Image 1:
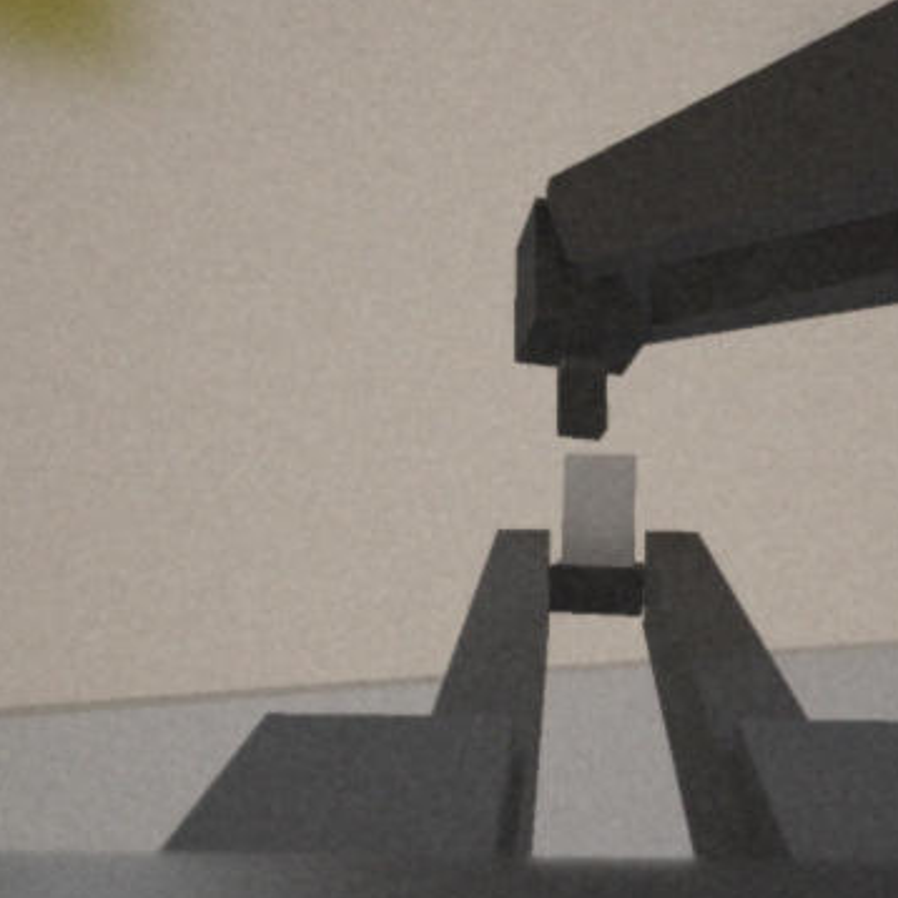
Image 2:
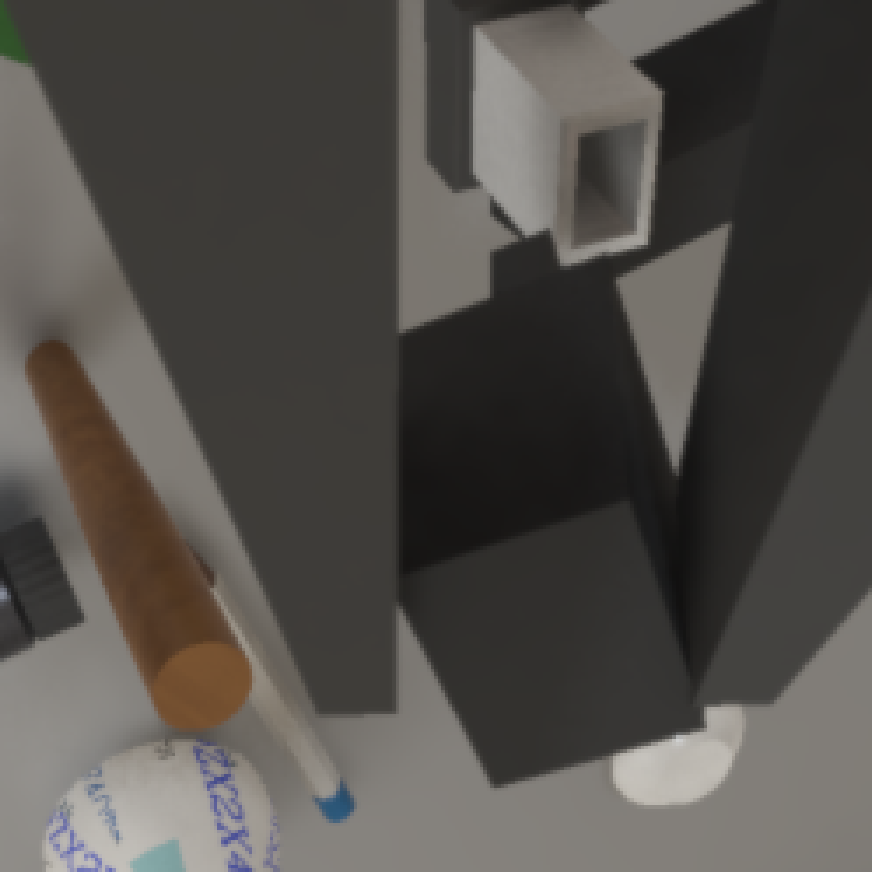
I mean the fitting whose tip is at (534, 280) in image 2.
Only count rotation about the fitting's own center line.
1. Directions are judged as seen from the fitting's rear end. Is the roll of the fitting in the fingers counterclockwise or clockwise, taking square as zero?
Counterclockwise
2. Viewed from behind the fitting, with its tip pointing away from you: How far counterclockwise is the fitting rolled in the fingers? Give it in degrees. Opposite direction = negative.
22
